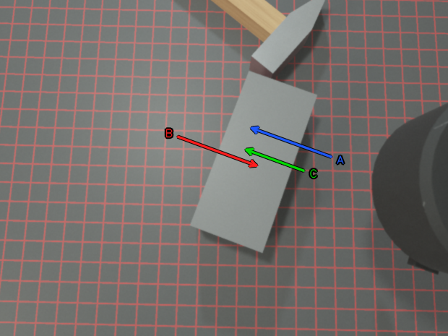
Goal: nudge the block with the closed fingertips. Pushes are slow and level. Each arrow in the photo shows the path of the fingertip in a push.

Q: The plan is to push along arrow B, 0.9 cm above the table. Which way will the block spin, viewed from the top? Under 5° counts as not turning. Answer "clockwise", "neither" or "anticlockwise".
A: neither
